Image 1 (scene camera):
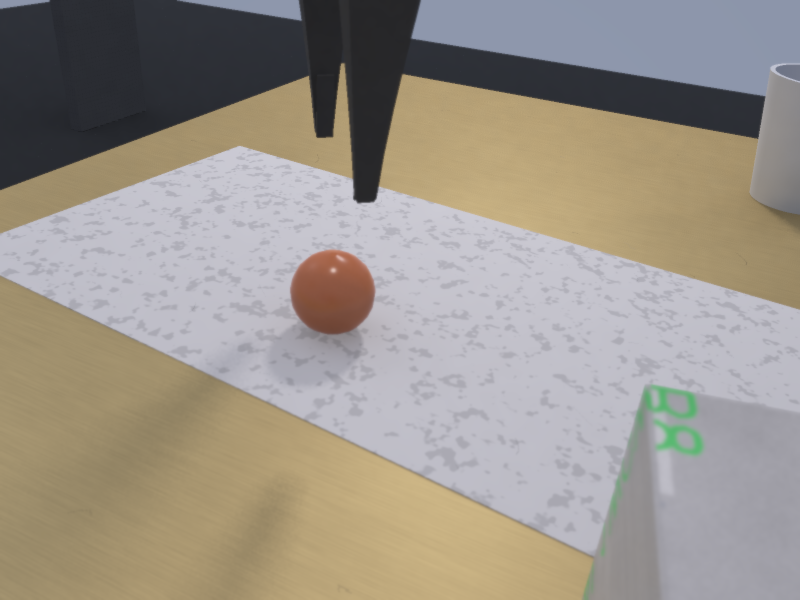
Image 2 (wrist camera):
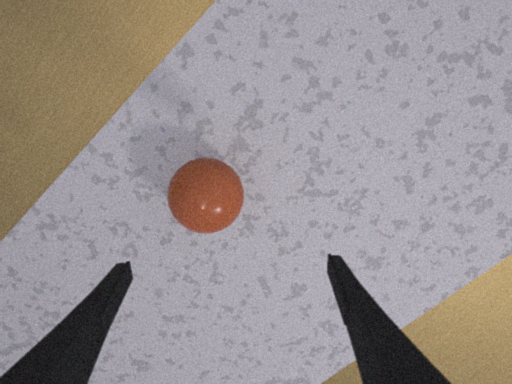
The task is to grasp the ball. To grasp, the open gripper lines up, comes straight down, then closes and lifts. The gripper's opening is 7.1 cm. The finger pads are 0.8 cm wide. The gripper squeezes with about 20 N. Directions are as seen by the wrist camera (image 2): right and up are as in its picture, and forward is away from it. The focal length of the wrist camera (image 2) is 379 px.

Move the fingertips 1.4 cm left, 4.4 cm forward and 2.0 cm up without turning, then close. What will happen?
It's held firmly, and lifts cleanly.
